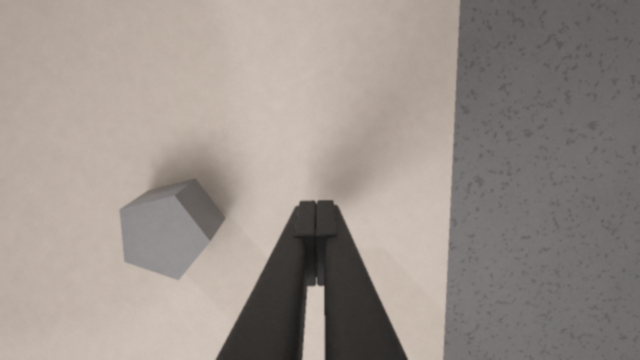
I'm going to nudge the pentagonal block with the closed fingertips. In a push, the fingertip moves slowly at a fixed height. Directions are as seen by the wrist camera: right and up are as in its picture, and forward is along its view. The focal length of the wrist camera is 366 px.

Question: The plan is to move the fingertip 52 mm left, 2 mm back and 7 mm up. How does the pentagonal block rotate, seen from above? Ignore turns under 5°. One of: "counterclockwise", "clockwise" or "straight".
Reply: counterclockwise

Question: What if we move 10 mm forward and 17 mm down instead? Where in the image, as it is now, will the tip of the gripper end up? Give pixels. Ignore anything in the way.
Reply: [317, 259]

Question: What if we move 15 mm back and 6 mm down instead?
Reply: [316, 243]
